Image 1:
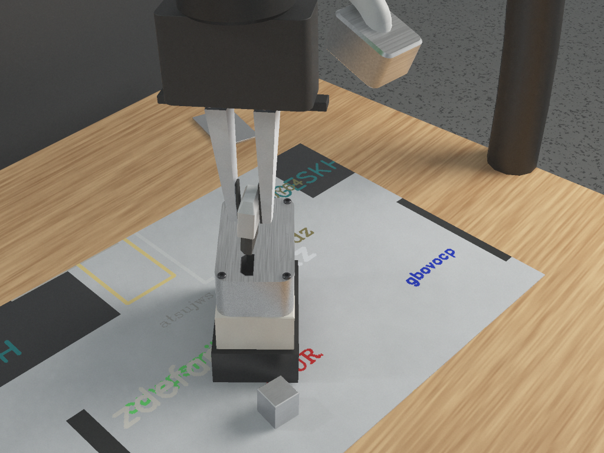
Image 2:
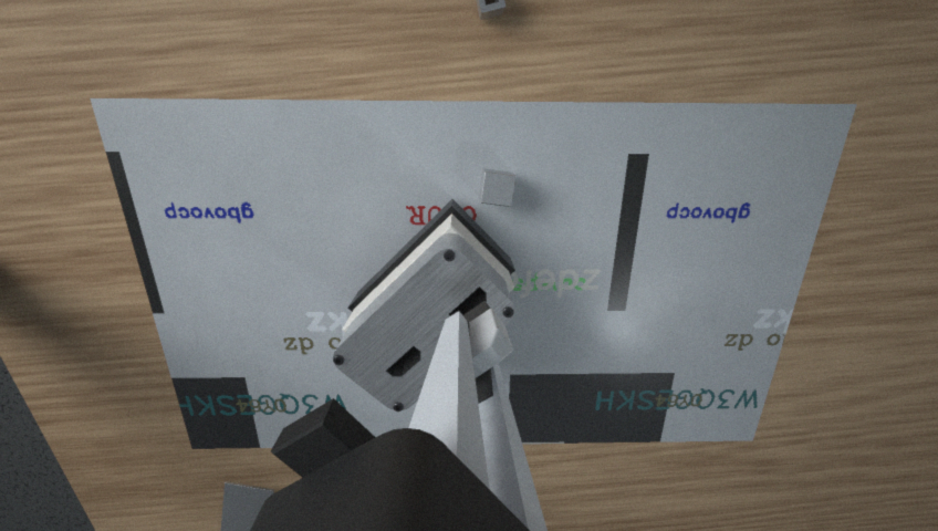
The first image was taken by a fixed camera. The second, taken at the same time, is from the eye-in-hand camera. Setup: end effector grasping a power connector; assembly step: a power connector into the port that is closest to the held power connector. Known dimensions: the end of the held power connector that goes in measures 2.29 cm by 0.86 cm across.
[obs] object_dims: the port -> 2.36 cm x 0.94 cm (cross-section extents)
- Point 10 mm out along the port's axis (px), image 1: (247, 254)
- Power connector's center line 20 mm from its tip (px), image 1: (249, 222)
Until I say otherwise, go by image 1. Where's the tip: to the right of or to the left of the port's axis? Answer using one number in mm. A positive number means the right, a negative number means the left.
+1
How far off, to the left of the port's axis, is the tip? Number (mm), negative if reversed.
-1
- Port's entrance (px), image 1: (247, 264)
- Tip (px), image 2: (470, 320)
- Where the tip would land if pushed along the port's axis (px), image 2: (469, 302)
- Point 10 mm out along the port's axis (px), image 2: (470, 314)
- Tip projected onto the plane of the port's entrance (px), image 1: (249, 266)
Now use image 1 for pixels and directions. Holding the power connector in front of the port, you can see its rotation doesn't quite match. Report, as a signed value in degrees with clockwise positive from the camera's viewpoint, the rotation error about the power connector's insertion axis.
+9 degrees
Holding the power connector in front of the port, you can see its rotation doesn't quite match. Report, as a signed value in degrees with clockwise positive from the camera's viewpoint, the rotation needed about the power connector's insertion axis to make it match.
-9 degrees
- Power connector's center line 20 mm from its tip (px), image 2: (473, 337)
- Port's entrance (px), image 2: (469, 305)
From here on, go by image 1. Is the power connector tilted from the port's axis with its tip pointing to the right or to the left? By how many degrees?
2° left
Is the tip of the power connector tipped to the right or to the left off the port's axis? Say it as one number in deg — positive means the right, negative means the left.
-2
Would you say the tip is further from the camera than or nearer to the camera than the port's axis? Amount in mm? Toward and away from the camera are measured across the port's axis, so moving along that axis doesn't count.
1 mm nearer
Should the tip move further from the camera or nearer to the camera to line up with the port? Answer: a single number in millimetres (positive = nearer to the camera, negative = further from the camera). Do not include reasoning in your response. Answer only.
-1
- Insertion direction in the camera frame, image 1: [-0.02, 0.79, 0.61]
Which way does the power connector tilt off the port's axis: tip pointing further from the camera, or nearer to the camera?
Further
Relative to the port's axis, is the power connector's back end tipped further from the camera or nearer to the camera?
Nearer
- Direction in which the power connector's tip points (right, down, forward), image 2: [-0.05, -0.24, 0.97]
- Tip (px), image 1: (248, 243)
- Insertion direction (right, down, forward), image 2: [-0.03, -0.32, 0.95]
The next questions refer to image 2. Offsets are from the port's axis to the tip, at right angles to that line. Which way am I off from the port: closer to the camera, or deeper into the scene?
Closer to the camera.
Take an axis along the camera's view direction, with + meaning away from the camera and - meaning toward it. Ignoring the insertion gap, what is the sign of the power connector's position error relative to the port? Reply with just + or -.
-
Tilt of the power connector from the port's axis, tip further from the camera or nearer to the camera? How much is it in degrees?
5° further
